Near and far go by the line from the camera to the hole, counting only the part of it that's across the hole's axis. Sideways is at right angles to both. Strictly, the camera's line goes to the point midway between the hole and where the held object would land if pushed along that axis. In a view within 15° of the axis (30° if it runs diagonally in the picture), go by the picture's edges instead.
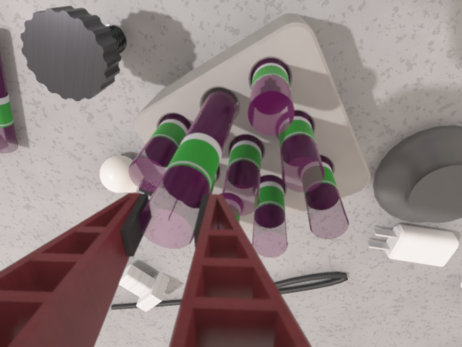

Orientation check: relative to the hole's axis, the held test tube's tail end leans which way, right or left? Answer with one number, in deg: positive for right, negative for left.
-2
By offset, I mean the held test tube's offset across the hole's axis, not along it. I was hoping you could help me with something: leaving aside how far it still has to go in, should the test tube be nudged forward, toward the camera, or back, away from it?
back
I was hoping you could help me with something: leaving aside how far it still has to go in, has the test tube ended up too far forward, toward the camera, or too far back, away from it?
forward
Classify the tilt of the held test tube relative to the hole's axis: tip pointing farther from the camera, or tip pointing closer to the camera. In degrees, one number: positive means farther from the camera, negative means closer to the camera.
-6
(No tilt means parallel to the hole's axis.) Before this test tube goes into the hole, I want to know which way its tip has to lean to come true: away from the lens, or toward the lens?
Away from the lens
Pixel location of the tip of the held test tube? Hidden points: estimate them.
(221, 106)
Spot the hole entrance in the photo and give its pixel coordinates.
(219, 106)
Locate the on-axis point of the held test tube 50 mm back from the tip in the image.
(193, 167)
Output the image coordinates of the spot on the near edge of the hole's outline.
(226, 89)
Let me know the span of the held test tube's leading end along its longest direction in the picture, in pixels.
30 px
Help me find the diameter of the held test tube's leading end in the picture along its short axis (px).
27 px
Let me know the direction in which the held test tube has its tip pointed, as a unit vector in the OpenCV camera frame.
[0.17, -0.61, 0.77]
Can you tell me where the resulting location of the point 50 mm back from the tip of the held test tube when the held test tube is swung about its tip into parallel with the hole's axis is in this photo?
(202, 156)
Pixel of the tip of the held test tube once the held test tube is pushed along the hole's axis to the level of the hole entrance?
(222, 103)
